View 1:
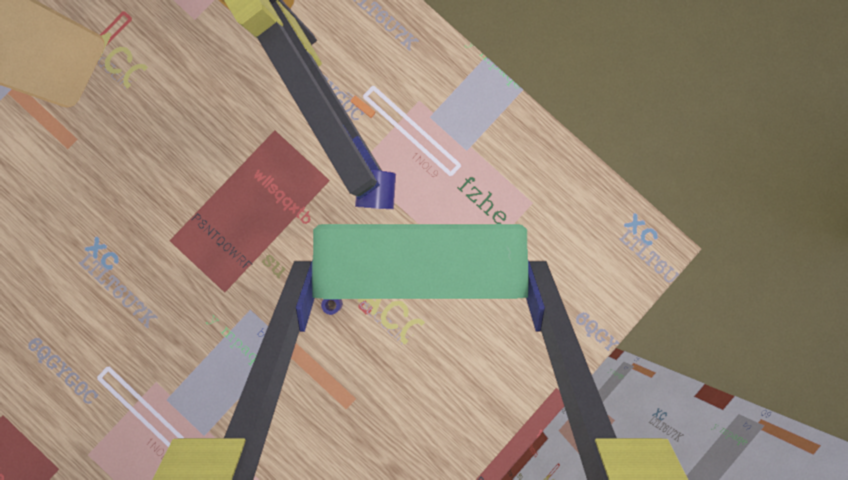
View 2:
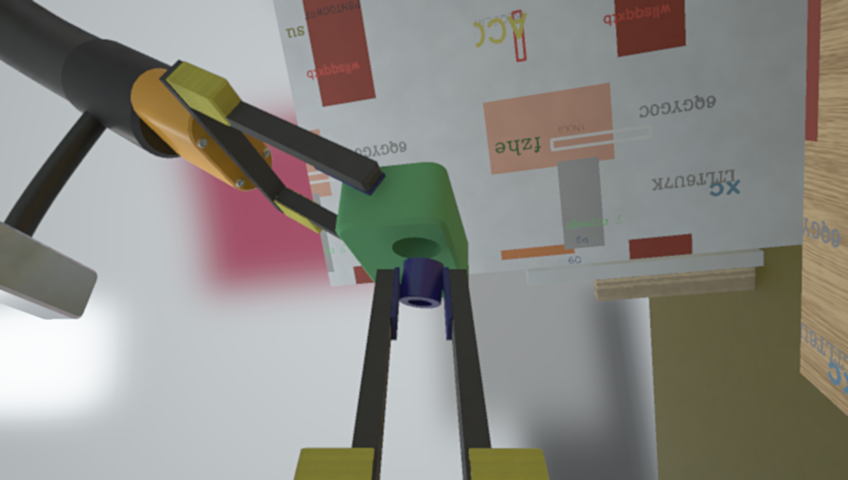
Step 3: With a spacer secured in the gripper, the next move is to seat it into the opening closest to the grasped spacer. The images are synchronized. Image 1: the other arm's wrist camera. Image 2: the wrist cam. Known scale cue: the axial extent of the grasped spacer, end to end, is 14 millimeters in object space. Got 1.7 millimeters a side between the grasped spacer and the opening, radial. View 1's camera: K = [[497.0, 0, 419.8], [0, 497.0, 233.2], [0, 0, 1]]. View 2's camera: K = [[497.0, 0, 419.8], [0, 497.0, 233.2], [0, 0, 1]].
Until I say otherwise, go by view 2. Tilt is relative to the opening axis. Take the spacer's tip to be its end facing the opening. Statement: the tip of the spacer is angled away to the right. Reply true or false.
true
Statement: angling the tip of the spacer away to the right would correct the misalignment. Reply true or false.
false
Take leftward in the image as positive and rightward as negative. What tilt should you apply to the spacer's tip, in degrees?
4°
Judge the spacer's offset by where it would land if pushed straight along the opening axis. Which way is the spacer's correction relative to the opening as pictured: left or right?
Left
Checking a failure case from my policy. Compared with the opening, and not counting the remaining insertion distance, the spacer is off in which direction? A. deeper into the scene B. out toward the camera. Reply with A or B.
B
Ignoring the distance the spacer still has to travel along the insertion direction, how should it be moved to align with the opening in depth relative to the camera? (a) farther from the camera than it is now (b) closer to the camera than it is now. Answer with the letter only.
a
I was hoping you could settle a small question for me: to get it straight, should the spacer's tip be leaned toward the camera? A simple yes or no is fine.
No
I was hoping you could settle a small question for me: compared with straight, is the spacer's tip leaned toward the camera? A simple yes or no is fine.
Yes
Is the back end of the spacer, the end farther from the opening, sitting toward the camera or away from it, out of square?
Away from it
